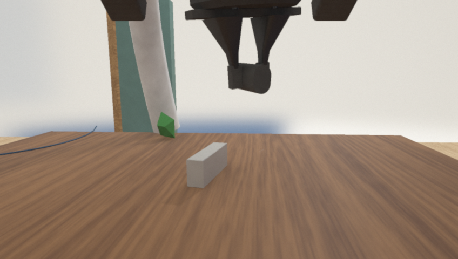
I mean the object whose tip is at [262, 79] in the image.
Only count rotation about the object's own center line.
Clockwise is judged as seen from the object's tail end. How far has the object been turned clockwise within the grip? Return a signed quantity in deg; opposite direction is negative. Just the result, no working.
-6
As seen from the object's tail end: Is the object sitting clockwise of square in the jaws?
No
